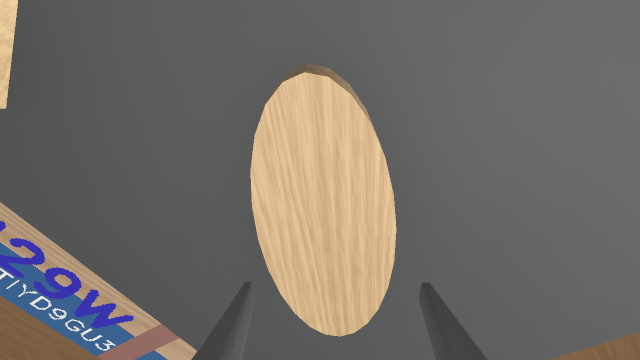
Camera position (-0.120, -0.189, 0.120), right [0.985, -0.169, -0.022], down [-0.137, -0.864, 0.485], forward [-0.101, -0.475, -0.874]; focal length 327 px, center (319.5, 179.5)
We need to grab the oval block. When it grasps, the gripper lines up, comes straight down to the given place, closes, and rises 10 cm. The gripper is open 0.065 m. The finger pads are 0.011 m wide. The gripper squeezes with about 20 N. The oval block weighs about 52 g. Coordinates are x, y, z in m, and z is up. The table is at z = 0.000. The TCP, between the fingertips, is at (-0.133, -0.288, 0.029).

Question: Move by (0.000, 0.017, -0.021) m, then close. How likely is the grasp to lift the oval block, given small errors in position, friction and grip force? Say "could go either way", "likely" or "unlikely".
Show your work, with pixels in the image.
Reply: Open fingertips: (254, 222) and (407, 222)
Their height above the table: 0.007 m
Way in: clear.
The fingers overlap it by 0.008 m from their tips.
Width at the pads: 0.055 m
Once gripped, the pads press on it head-on.
Weight: about 52 g
Center of mass: (326, 223), 0.001 m horizontally from the middle of where it's gripped
The pads can hold that.
Answer: likely
